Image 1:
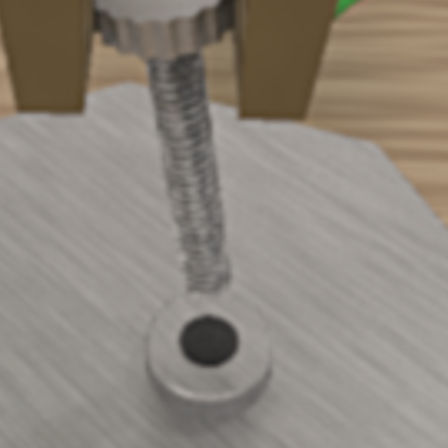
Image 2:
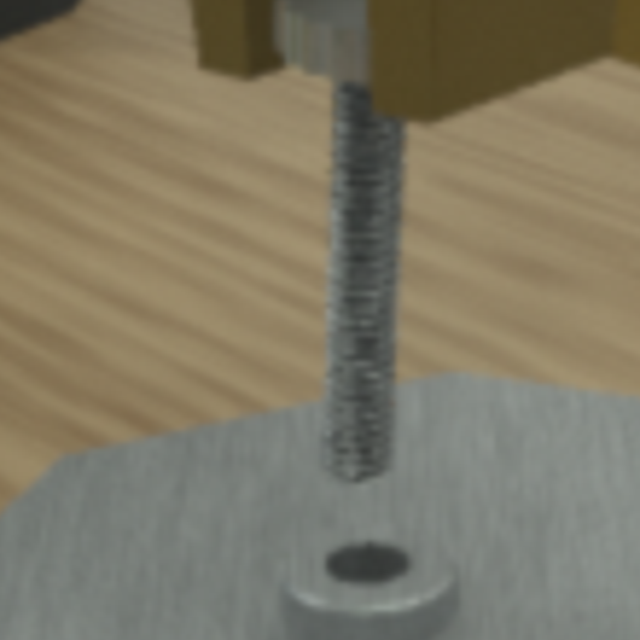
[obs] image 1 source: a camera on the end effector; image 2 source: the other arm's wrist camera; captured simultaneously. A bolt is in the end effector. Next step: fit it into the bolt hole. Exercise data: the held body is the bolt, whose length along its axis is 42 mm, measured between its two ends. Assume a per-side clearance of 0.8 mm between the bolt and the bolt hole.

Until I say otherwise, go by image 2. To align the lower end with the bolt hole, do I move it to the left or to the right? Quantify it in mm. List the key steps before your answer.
Lower end at (356, 471), bolt hole at (367, 563)
Gap along the axis ≈ 9.6 mm
Pushed straight in, it lands at (359, 569)
Its miss has a component of 8.7 px to the left
Scale that way ≈ 11.6 px/mm
Offset = 8.7 / 11.6 = 0.8 mm
Final answer: 0.8 mm right
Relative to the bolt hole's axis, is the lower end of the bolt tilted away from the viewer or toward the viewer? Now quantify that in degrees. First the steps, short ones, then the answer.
If it were straight, the bolt would be seen about 63° from end-on
It's seen about 58° from end-on
Its upper end leans 63 - 58 = 5° toward the viewer, so its lower end points away from the viewer
Final answer: 5 deg away
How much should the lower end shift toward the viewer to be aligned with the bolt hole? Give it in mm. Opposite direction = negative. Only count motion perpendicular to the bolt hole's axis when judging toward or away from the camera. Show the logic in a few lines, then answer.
Image 2: lower end at (356, 471), bolt hole at (367, 563)
Image 1: lower end at (207, 281), bolt hole at (209, 340)
Let g be the gap along the axis, d the offset away from image 2's camera, and s the offset to the right in image 2
s ≈ -0.8 mm
In image 2 it looks 7.8 mm out along the axis: 0.87 g + 0.49 d = 7.8
In image 1 it looks 6.6 mm out along the axis: 0.59 g - 0.54 d - 0.6 s = 6.6
Solving: g = 9.5 mm, d = -1.0 mm
Final answer: -1.0
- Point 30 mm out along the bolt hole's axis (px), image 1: (208, 162)
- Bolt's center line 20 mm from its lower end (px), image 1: (188, 154)
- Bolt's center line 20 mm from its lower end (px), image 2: (364, 259)
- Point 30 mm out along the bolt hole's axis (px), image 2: (360, 240)
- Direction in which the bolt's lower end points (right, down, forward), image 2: [0.05, 0.78, 0.62]
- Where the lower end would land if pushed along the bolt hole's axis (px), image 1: (207, 332)
